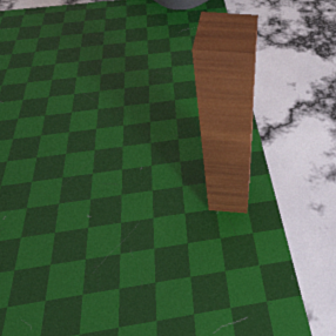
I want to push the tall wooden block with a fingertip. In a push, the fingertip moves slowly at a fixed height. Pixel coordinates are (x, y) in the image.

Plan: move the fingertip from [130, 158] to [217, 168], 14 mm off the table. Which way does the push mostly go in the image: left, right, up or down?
right

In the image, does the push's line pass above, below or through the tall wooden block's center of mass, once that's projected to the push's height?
Above it

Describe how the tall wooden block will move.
It slides, and turns clockwise by about 20° (seen from above).
